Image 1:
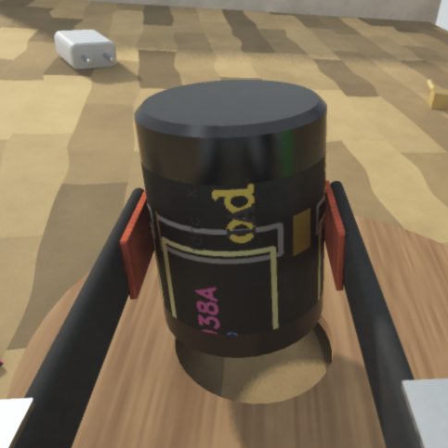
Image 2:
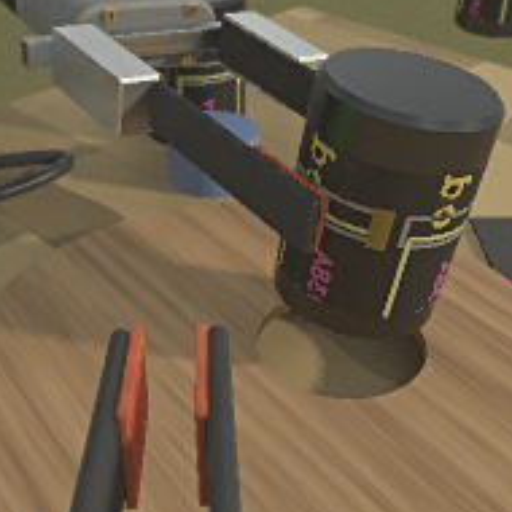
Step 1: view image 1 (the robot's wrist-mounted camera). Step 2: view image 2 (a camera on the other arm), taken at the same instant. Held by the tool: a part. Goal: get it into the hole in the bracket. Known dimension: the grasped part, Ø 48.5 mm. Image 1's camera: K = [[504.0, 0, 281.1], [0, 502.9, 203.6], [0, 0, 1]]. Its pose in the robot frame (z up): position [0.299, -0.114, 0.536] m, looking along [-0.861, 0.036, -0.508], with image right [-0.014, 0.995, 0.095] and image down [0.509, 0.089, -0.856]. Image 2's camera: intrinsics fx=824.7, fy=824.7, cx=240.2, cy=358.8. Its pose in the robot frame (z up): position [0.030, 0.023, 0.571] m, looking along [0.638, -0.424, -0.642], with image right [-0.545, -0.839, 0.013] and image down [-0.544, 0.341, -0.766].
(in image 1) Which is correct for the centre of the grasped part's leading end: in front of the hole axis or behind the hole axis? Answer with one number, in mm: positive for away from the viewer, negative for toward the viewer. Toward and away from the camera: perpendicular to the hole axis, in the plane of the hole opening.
-2.5
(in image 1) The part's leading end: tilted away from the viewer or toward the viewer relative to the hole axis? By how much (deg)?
4° toward
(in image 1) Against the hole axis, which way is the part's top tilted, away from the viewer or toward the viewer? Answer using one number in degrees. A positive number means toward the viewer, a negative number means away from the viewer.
-4
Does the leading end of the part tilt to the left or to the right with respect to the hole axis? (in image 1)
right
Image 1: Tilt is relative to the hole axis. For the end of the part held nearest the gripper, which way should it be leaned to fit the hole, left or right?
right
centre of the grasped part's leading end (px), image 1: (244, 306)
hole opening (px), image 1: (255, 336)
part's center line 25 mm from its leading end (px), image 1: (240, 237)
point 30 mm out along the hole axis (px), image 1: (262, 264)
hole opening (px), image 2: (341, 341)
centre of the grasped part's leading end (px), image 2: (351, 293)
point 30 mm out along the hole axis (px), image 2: (350, 259)
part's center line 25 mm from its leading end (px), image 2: (372, 221)
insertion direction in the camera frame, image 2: [-0.01, 0.77, 0.64]
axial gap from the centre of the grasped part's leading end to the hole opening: 14.9 mm
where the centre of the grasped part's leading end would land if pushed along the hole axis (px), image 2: (346, 332)
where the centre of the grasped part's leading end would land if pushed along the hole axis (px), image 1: (242, 341)
